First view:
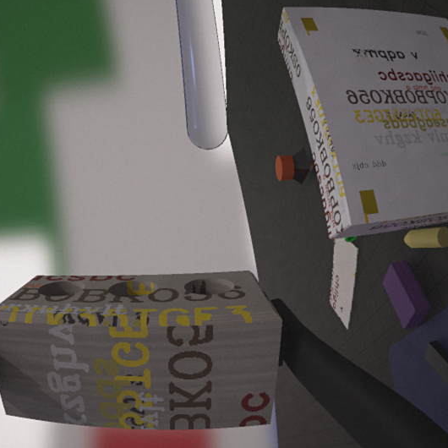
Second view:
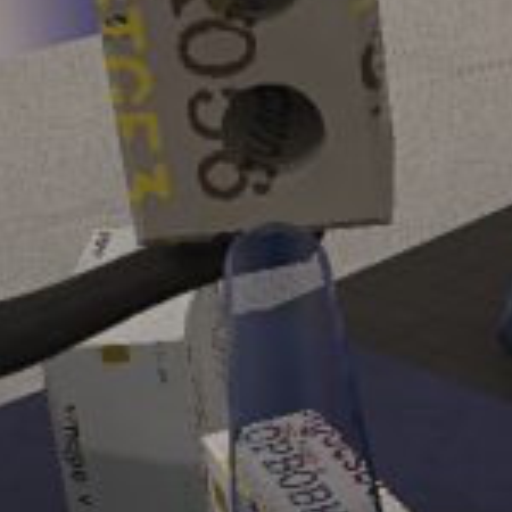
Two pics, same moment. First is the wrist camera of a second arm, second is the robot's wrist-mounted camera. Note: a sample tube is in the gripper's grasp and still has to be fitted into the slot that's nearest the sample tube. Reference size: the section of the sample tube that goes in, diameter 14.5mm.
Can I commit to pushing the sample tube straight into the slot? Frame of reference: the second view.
No. Tilt the sample tube's rear end 7.1° left and 2.7° away from the camera, pivoting on its leading end. Shift the sample tube 4.6 mm left. Then guide it straight in.
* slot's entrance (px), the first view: (209, 285)
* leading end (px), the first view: (209, 149)
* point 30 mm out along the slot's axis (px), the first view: (207, 200)
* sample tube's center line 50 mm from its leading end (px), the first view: (196, 22)
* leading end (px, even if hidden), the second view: (274, 255)
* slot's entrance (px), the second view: (272, 133)
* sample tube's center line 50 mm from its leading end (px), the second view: (297, 438)
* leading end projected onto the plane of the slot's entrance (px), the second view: (298, 141)
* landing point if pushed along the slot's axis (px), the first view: (213, 281)
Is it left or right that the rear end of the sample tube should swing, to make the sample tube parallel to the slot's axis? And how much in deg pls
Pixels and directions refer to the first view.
right, 0.6°
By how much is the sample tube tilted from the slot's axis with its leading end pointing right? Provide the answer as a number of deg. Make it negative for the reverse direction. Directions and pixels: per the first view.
0.6
